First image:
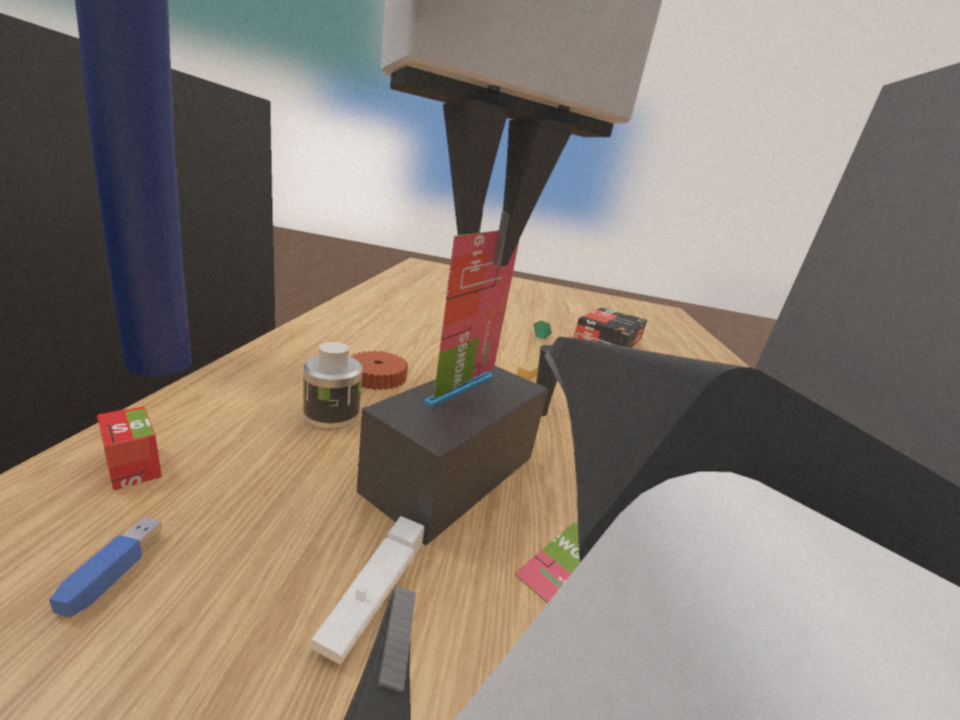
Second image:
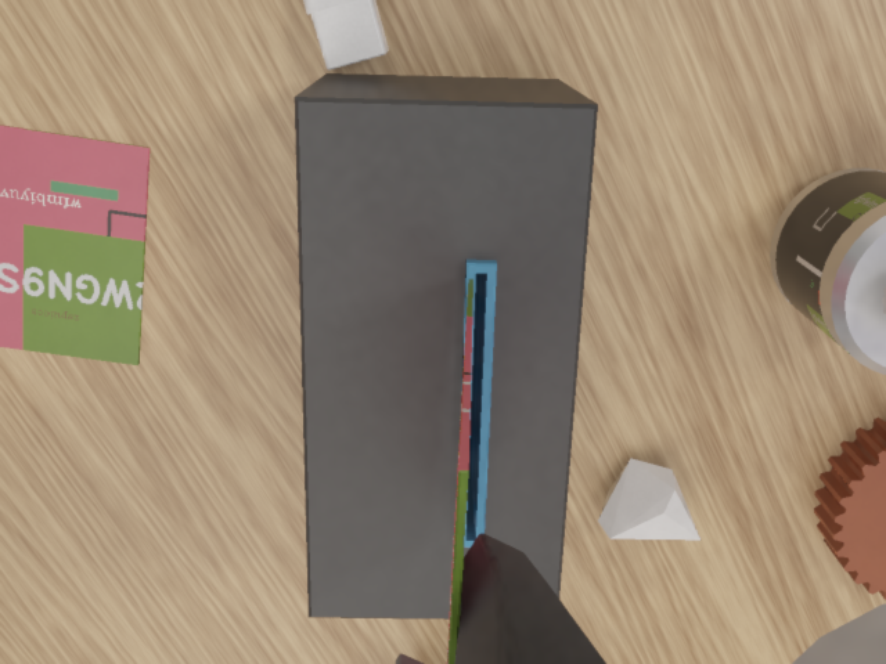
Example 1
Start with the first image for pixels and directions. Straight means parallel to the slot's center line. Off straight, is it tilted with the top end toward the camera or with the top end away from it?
Top toward
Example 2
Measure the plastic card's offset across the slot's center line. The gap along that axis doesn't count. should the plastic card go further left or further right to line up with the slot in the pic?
further left
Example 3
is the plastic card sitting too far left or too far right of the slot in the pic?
too far right
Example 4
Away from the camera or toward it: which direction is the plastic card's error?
Toward the camera.
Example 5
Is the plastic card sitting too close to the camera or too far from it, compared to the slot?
Too close
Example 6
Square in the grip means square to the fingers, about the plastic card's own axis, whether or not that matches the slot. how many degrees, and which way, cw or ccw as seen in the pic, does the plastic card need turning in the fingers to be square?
26° cw
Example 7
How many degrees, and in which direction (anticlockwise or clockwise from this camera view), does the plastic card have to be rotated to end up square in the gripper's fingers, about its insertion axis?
26°, clockwise
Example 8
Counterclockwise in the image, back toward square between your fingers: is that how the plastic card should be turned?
No
